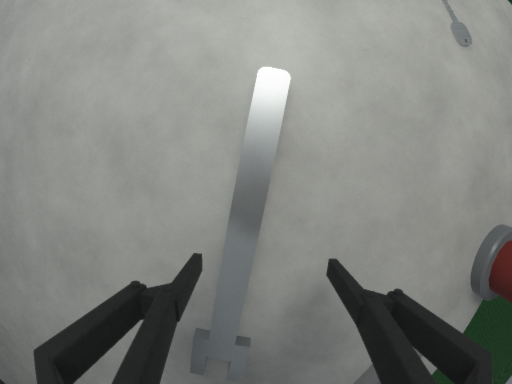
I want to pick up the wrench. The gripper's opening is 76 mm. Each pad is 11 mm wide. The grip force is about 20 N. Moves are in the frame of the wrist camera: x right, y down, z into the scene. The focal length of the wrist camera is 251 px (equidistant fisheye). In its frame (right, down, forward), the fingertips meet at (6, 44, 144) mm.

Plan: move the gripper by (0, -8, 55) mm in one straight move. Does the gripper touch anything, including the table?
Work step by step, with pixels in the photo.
Path of the gripper's tip: (265, 266) to (262, 237)
Height above the table: 43 mm to -13 mm
After 44 mm, a finger hits the table at (319, 237).
Answer: Yes.
